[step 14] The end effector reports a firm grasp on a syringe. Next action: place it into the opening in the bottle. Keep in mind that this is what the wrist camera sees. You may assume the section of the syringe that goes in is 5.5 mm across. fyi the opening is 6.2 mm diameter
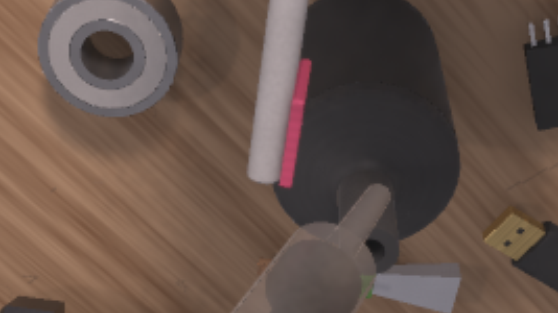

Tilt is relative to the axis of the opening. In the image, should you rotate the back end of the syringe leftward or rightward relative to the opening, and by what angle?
Rightward, 21°
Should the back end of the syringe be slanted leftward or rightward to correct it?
It should be slanted rightward.
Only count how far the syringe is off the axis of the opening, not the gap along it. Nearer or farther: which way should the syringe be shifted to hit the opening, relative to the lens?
Farther
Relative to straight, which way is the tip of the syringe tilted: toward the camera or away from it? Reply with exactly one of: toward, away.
away
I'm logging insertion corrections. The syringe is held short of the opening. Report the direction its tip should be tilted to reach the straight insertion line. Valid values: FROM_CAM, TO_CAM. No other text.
TO_CAM
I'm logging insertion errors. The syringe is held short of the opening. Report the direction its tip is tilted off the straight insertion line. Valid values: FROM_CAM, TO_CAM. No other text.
FROM_CAM
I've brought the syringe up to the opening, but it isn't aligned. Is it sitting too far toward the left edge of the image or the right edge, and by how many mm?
The right edge, 2.4 mm
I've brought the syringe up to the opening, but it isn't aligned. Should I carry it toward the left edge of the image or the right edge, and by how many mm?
The left edge, 2.4 mm
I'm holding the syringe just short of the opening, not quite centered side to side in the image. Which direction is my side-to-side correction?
Leftward.
